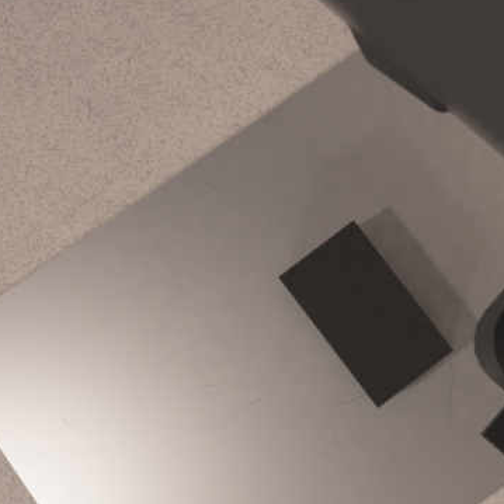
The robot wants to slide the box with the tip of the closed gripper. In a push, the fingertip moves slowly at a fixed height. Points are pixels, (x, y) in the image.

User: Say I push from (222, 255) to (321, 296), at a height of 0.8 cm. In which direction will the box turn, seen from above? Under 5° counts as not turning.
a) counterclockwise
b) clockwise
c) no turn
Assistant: c
